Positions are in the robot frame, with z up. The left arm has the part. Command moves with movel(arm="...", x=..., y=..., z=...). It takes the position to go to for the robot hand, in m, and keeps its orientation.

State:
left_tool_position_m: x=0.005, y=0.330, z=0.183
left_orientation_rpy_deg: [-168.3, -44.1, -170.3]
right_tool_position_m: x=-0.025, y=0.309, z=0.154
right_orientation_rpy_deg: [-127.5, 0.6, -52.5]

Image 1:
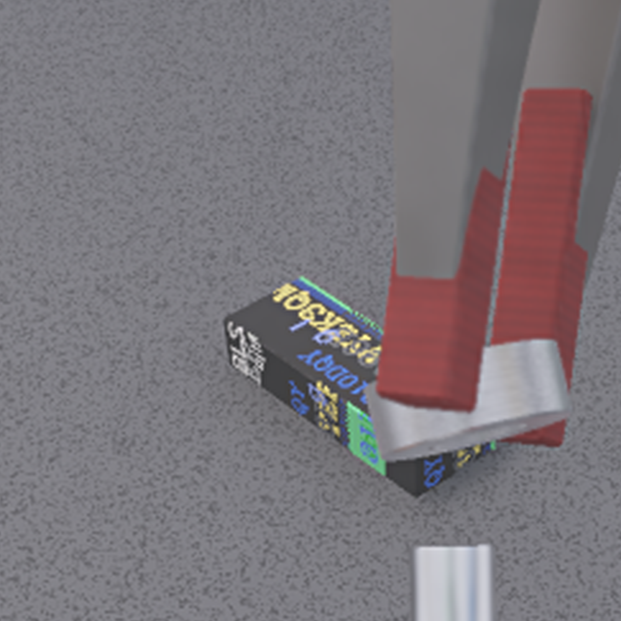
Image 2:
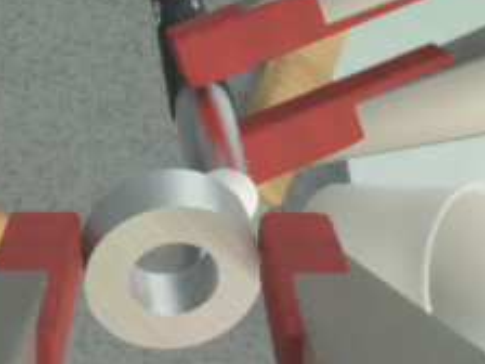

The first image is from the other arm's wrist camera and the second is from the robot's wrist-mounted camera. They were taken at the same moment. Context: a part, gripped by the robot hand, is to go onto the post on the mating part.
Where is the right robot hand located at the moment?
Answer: x=-0.025, y=0.309, z=0.154
